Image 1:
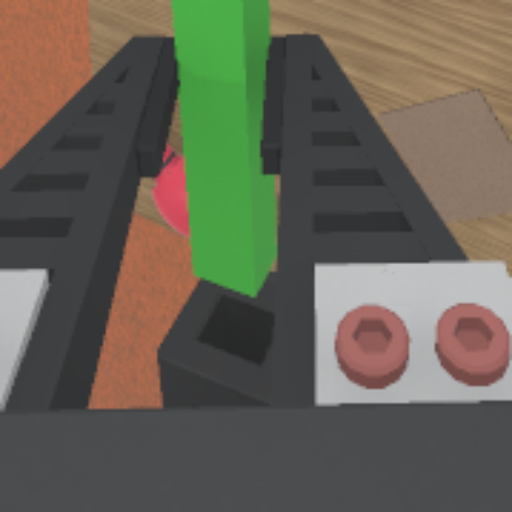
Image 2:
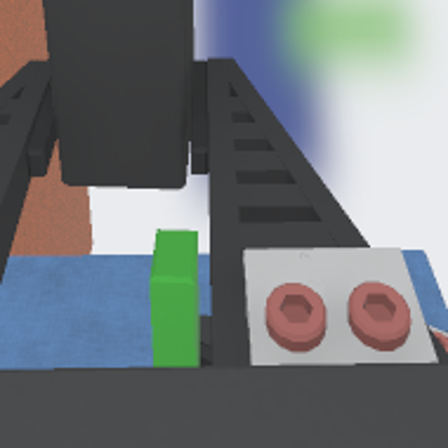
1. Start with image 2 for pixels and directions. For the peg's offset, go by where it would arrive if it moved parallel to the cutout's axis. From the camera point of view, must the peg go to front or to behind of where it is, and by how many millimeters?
To behind, 4.7 mm
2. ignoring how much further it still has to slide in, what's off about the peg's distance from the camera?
it's too close
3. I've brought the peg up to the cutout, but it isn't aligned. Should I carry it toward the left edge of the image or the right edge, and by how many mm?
The left edge, 6.2 mm
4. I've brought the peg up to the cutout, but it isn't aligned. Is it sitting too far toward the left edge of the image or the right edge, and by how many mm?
The right edge, 6.2 mm
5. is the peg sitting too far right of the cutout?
yes
